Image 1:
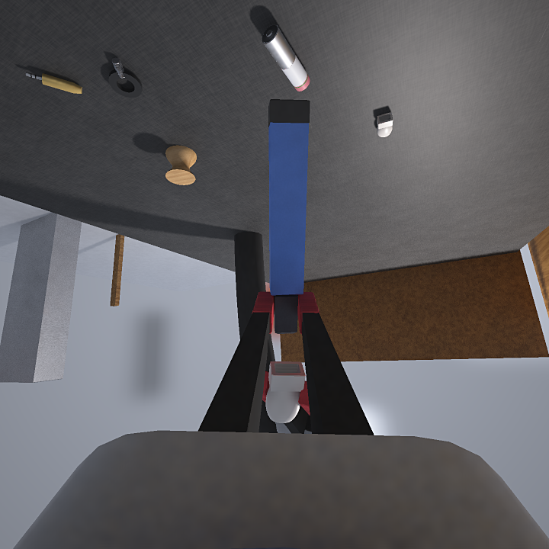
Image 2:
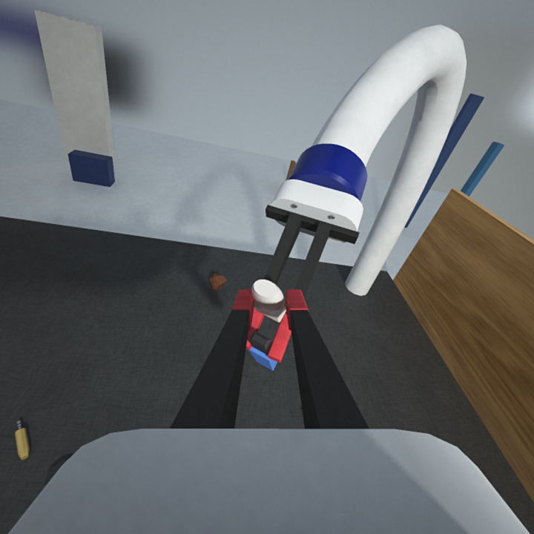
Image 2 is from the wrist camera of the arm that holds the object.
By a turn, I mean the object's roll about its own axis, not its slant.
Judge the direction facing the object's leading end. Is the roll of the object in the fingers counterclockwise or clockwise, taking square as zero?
Counterclockwise
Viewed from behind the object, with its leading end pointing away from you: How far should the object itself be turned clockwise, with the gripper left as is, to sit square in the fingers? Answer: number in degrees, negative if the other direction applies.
-30
